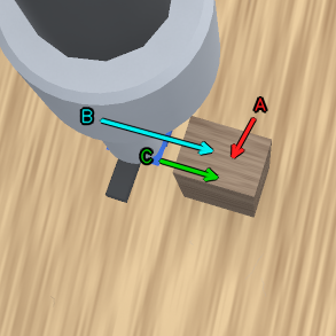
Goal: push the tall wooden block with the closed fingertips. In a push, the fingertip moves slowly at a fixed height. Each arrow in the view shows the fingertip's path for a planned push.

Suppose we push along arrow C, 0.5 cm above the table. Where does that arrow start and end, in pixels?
From [161, 161] to [215, 177]

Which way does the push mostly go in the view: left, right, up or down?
right

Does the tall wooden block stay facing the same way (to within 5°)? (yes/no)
yes
